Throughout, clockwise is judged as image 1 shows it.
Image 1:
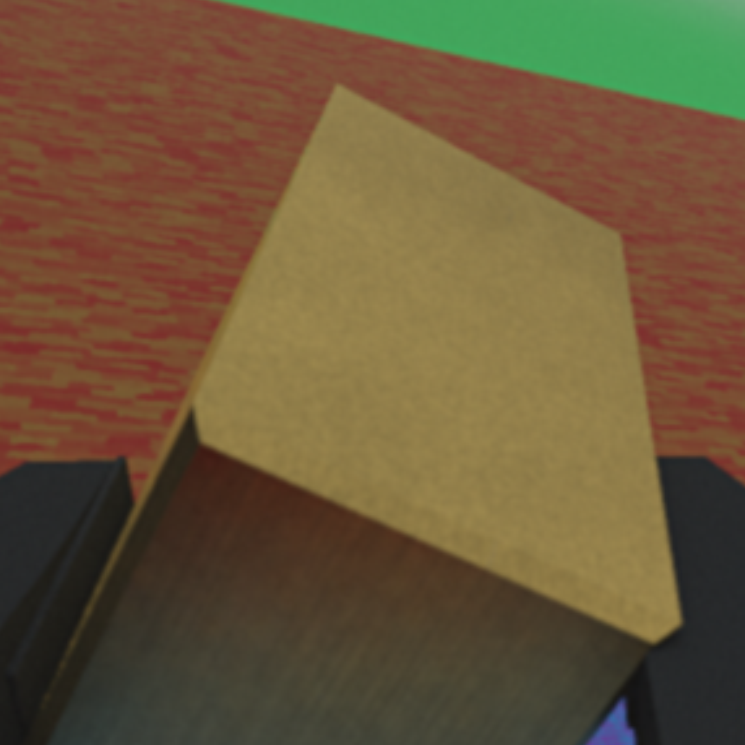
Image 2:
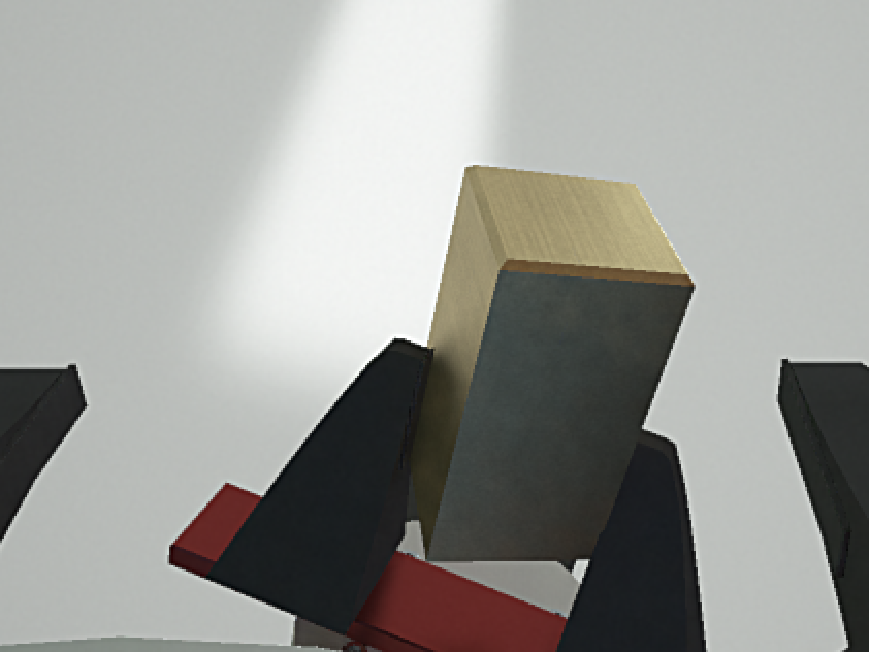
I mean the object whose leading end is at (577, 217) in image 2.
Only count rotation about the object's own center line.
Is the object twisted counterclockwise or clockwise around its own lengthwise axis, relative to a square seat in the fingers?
Clockwise
